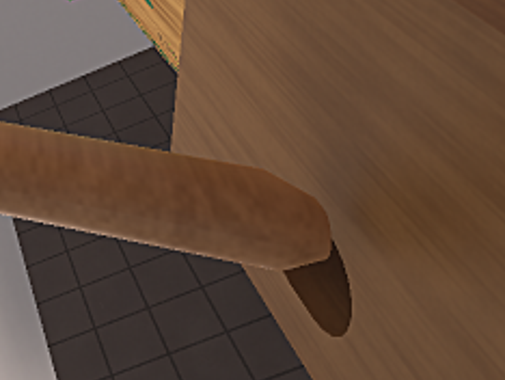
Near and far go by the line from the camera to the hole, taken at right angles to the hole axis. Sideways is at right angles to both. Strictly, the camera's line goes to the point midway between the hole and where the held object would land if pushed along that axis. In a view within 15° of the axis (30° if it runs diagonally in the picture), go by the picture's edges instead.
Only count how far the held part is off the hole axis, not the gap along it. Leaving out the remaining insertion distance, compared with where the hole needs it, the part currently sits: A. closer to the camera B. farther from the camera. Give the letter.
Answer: A
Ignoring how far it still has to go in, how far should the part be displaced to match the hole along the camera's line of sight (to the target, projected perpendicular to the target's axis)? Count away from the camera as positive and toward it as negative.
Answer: +9.1 mm
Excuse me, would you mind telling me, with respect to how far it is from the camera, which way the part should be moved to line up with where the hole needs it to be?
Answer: Farther from the camera
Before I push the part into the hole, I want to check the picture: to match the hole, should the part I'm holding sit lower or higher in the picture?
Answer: lower
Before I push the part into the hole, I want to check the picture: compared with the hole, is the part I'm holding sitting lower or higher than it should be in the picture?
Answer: higher
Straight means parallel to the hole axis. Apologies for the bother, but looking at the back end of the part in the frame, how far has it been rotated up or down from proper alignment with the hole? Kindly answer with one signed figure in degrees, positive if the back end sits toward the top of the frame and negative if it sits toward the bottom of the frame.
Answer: +11°
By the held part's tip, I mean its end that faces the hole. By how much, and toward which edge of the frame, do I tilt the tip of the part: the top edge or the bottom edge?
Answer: 11° toward the top edge
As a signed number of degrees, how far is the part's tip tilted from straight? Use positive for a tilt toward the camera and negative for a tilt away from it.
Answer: +9°
